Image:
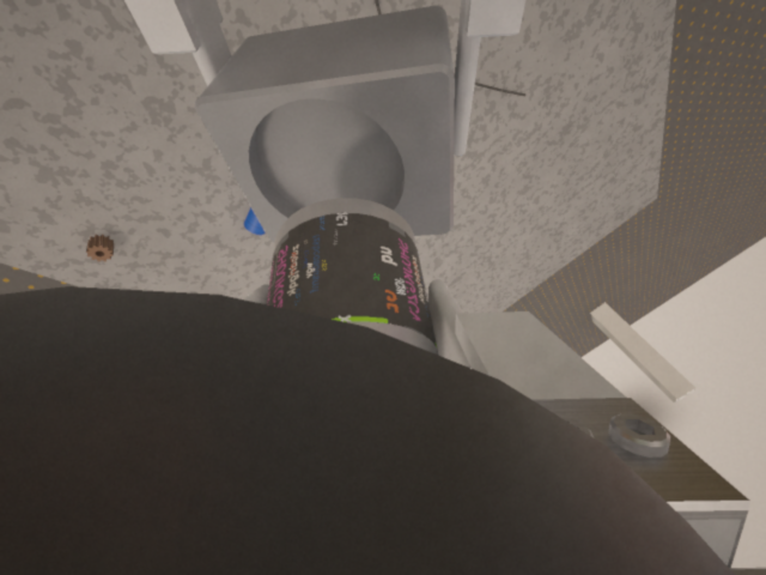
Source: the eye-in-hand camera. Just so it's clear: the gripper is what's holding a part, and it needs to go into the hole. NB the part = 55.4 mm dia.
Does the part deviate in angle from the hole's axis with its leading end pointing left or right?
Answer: left
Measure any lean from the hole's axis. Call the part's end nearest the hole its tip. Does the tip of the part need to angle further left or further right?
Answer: Further right
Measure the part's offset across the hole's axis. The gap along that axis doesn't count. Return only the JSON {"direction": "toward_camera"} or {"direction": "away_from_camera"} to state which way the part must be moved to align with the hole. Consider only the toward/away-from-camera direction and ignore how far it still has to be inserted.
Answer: {"direction": "toward_camera"}
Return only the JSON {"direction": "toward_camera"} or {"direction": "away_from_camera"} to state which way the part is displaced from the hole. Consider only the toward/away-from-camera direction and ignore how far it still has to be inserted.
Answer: {"direction": "away_from_camera"}
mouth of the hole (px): [327, 178]
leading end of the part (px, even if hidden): [346, 250]
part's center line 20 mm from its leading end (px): [348, 290]
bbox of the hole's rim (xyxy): [248, 98, 404, 233]
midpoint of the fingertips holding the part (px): [352, 309]
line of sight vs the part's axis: 47.0 degrees
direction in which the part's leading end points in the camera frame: [-0.09, -0.80, 0.60]
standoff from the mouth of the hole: 24.3 mm
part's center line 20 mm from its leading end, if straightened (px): [339, 290]
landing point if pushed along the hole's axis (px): [353, 209]
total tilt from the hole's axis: 9.1 degrees
